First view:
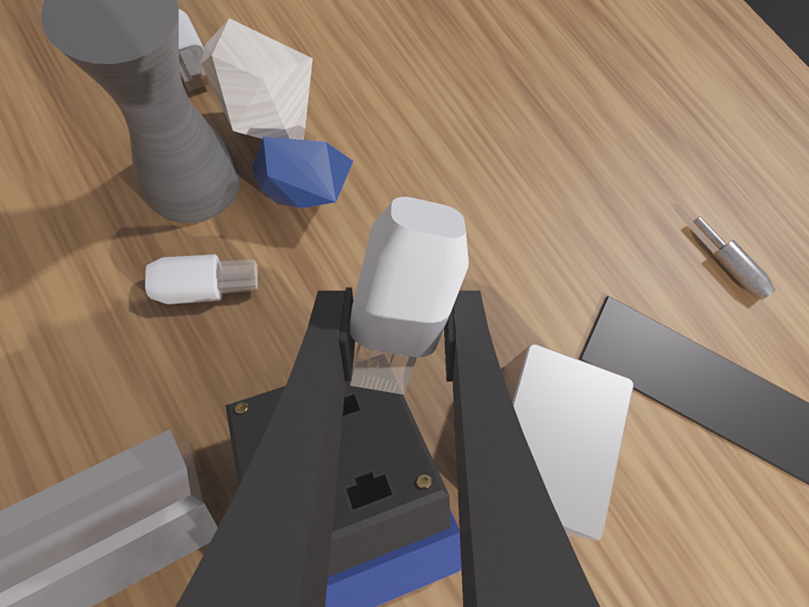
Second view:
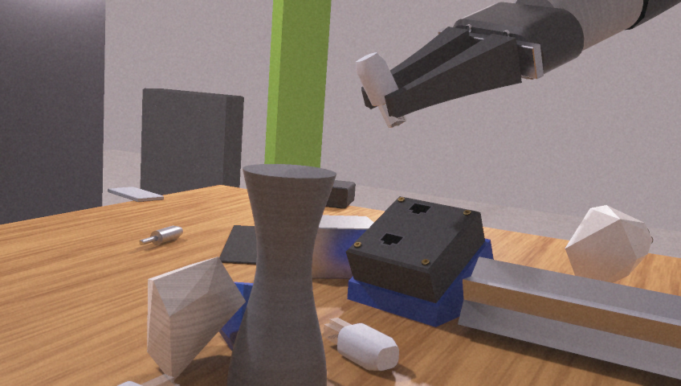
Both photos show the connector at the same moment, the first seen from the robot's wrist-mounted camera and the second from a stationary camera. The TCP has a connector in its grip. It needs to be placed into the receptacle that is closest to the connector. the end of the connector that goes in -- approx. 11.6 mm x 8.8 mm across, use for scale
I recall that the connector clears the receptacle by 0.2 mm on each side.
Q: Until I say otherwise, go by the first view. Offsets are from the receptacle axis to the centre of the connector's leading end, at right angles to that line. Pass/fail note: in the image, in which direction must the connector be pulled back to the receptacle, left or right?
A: Left
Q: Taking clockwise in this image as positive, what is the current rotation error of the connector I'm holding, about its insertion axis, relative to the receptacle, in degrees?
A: +21.1°
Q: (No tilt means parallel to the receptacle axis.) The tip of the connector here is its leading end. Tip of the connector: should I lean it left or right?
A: Right.
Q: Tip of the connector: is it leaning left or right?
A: Left.
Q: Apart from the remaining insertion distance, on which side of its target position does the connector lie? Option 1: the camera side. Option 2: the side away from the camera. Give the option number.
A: 1
